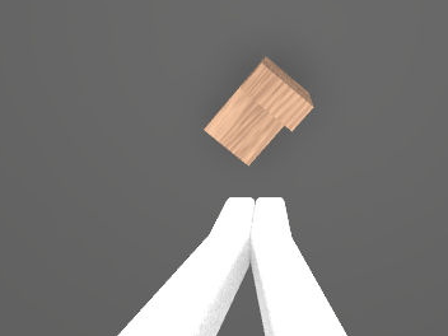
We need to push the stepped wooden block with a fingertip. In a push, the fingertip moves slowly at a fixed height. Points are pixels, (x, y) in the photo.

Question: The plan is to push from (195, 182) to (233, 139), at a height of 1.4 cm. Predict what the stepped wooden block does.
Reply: It slides along with almost no turn.
